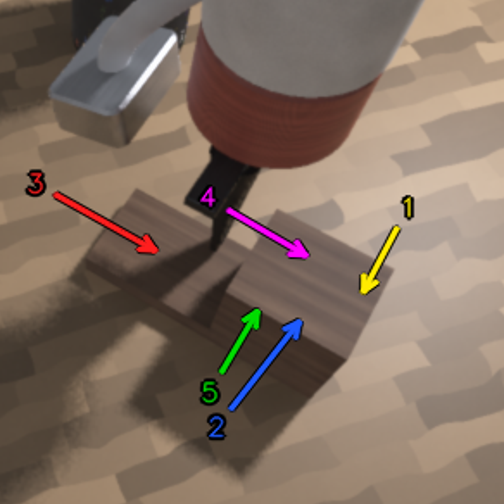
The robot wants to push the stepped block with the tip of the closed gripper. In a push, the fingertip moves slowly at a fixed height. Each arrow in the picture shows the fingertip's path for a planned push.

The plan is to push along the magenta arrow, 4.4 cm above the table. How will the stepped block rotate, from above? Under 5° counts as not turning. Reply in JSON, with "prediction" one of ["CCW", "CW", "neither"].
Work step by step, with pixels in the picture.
The push goes from (229, 210) to (305, 254).
In the picture, it goes mostly right.
The center of mass is at (265, 295). Projected to the push's height, it's at (273, 279).
The push's line passes above the center of mass.
Pushing right, above the center of mass, turns it clockwise.
Answer: {"prediction": "CW"}
